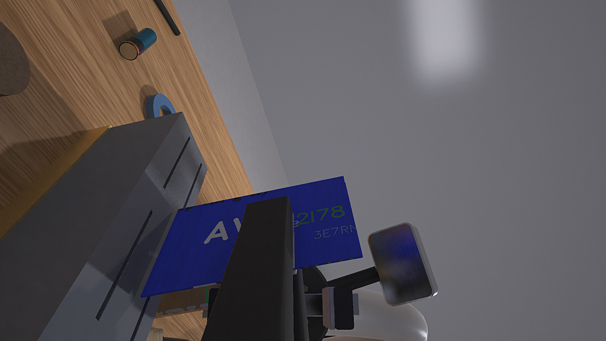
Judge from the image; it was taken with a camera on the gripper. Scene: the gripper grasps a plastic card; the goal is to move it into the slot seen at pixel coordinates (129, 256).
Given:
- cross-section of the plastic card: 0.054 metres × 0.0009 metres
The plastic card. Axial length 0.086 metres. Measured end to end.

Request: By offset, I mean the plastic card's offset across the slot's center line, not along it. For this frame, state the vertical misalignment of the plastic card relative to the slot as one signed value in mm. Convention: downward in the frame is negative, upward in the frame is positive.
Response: +1.1 mm
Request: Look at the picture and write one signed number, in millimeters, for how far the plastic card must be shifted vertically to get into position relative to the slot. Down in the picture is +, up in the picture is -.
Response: +1.1 mm
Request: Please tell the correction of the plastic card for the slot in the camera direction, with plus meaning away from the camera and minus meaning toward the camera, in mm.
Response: -21.0 mm
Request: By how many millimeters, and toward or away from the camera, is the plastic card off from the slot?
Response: 21.0 mm away from the camera.
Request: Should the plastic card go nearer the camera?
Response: Yes
